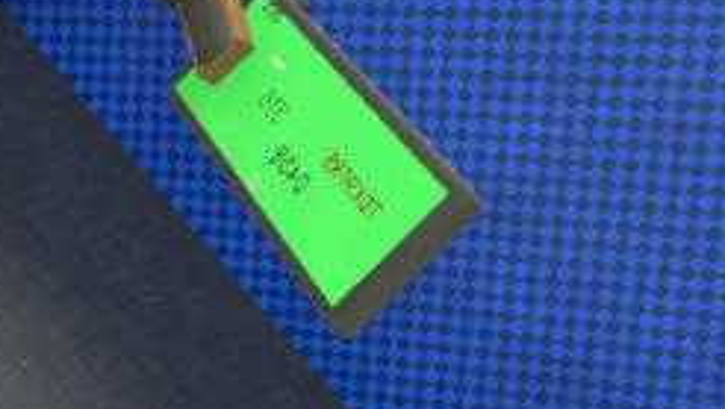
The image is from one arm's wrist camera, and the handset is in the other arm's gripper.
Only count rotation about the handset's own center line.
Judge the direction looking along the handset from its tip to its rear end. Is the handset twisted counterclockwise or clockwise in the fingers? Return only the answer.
clockwise

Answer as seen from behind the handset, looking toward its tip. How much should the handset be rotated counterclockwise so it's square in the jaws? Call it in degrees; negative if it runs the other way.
-7

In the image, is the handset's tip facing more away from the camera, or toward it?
toward
